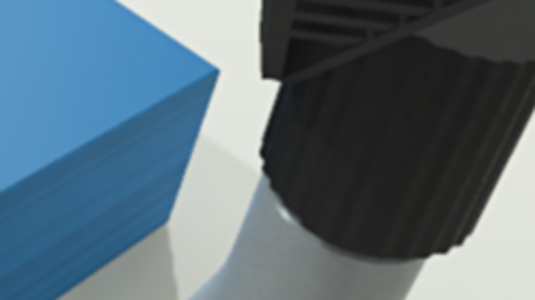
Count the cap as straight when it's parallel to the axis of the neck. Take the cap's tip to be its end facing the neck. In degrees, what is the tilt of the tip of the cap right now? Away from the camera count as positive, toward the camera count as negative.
+2°
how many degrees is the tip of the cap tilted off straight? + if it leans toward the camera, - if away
-2°
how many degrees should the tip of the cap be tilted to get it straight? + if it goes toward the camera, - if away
+2°
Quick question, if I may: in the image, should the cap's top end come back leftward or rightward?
It should come back 2° rightward.
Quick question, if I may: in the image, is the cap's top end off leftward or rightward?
It is off 2° leftward.
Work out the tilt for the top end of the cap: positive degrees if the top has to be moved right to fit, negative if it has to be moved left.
+2°
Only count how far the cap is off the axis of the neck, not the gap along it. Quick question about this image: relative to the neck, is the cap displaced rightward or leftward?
It's displaced rightward.
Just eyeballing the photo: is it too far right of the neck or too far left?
It's too far right.
